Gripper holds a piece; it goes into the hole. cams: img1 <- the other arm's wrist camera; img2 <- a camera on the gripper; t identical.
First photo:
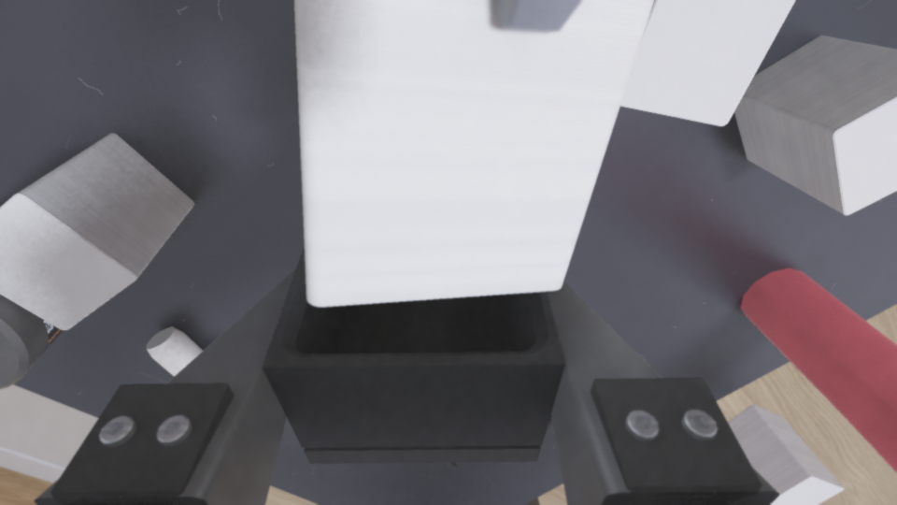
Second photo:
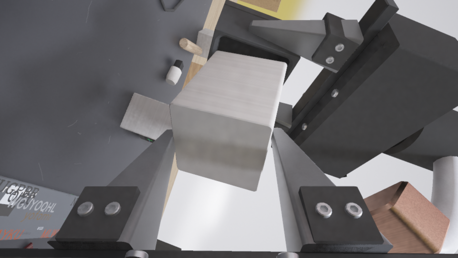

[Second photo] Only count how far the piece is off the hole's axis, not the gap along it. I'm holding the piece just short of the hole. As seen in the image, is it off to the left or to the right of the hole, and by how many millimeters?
To the right, 2.6 mm

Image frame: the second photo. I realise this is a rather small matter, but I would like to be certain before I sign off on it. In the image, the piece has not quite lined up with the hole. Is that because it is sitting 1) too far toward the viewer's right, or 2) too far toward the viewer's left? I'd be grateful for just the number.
1

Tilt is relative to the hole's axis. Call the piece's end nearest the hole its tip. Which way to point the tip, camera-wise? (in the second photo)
Toward the camera.

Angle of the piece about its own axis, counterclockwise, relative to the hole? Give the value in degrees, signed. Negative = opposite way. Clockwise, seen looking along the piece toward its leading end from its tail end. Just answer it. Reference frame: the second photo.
+15

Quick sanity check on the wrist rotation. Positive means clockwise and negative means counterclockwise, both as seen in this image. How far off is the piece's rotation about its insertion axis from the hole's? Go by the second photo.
-15°

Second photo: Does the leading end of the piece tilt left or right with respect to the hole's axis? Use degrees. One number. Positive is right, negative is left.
+8

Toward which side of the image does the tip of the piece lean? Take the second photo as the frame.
Right

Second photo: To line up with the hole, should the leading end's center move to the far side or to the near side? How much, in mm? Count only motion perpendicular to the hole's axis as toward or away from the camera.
near side, 0.1 mm
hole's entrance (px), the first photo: (418, 260)
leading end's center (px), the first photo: (418, 232)
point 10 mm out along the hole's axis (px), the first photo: (416, 223)
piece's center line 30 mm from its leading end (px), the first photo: (436, 68)
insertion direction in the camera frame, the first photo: [0.02, 0.75, 0.67]
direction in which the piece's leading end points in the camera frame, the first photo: [-0.12, 0.85, 0.51]
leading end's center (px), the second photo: (246, 88)
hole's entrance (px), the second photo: (243, 77)
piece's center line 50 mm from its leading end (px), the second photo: (222, 141)
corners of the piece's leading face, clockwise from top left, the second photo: (215, 49), (287, 62), (273, 122), (213, 108)
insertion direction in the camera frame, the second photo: [0.16, -0.77, 0.62]
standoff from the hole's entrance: 9.6 mm
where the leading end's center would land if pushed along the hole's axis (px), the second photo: (247, 78)
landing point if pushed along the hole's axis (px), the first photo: (420, 268)
